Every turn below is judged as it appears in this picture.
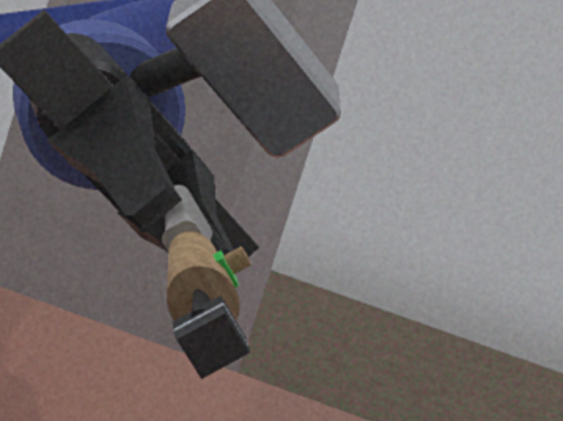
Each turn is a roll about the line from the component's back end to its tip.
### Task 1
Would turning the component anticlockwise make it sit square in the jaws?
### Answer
yes
